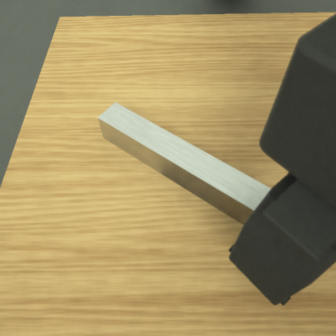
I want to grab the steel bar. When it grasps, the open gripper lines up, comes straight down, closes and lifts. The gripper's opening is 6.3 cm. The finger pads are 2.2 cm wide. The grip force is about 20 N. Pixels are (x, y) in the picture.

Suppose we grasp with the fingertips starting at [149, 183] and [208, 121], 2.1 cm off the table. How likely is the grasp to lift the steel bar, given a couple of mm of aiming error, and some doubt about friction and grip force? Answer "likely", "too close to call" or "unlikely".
too close to call
